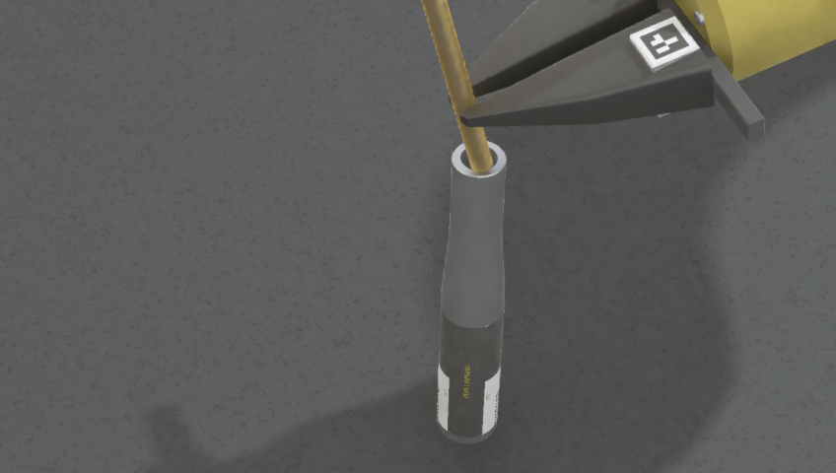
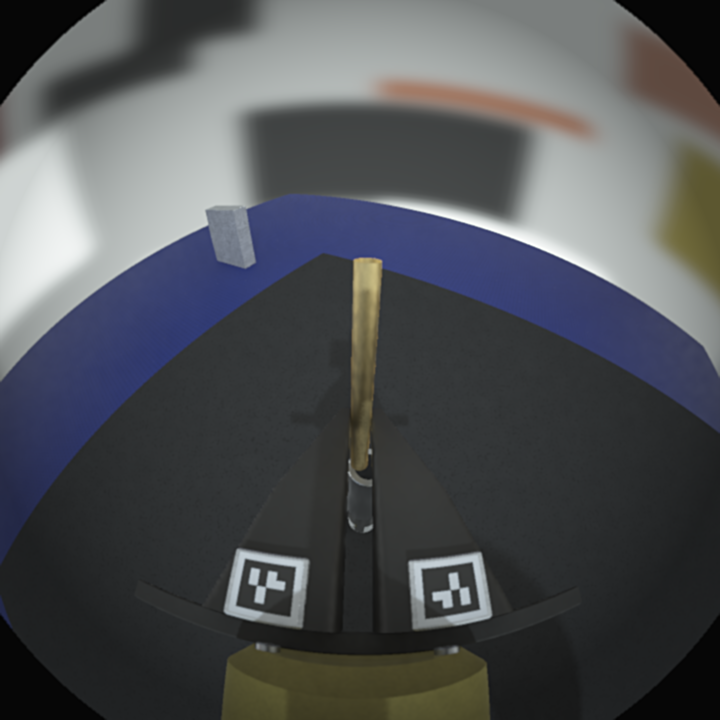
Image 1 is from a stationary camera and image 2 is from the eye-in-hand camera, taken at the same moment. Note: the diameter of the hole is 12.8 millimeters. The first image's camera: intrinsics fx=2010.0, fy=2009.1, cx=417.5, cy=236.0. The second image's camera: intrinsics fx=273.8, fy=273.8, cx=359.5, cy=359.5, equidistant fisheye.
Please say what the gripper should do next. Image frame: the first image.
Swing the held tube's back end 12.8 degrees to the right and 5.3 degrees away from the viewer, pivoting on its tip. Move the held tube 4 mm away from the viewer. Then push it straight in.
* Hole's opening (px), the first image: [479, 157]
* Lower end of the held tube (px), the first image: [481, 163]
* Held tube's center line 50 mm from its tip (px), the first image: [451, 61]
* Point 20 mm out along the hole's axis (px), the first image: [481, 114]
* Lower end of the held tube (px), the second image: [358, 463]
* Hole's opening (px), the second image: [368, 466]
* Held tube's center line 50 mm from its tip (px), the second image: [363, 371]
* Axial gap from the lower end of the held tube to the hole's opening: 1 mm
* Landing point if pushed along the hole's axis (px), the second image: [358, 464]
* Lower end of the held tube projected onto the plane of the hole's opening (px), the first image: [481, 166]
